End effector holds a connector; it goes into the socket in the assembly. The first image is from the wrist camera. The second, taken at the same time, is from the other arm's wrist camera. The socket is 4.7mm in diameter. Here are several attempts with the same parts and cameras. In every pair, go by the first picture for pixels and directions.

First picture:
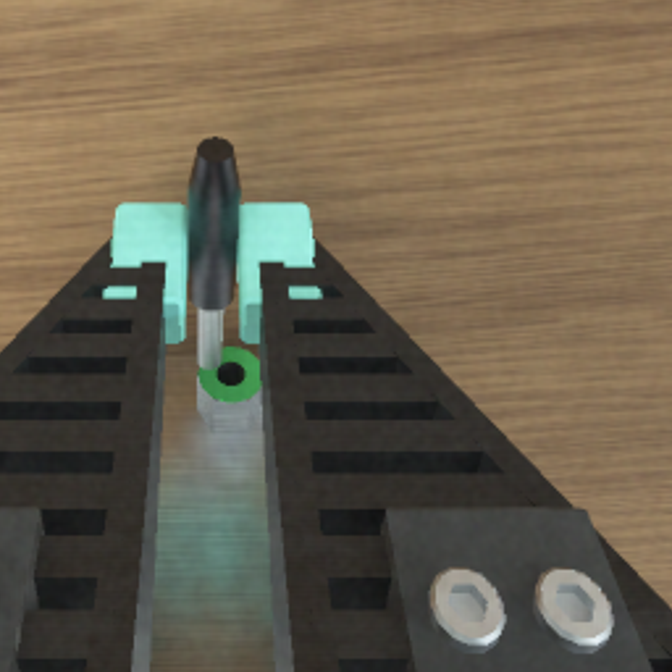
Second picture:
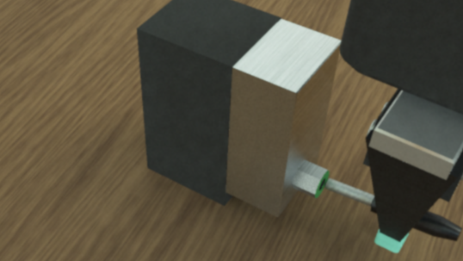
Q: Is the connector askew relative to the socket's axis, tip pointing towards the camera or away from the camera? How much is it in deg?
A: away, 5°

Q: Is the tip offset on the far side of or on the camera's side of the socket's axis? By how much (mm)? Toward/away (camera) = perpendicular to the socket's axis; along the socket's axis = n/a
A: far side, 2.2 mm
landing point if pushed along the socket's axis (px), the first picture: (209, 361)

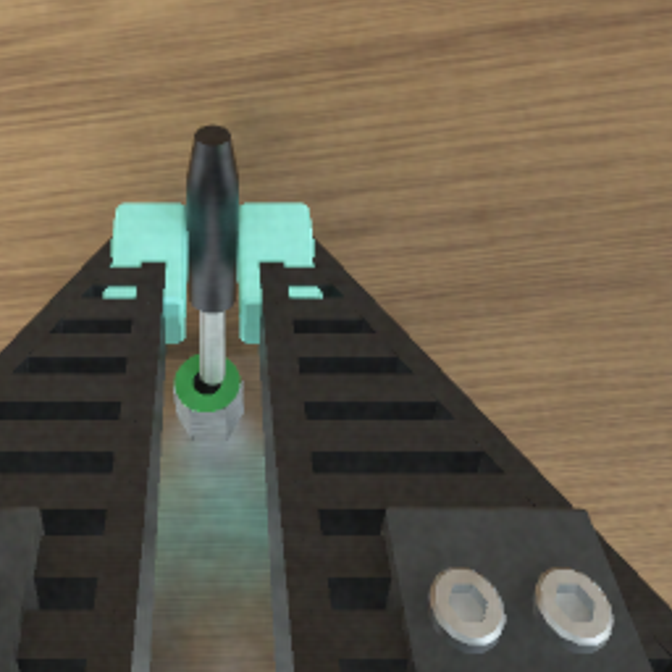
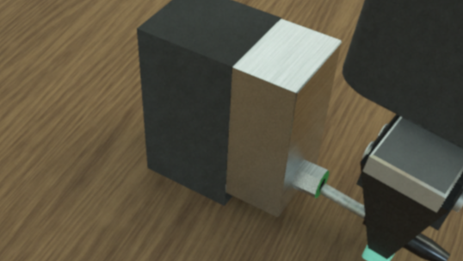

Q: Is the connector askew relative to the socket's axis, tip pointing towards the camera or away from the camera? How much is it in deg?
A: towards, 5°

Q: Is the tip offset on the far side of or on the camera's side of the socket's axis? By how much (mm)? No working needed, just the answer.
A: far side, 0.7 mm
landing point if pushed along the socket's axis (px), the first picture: (212, 377)
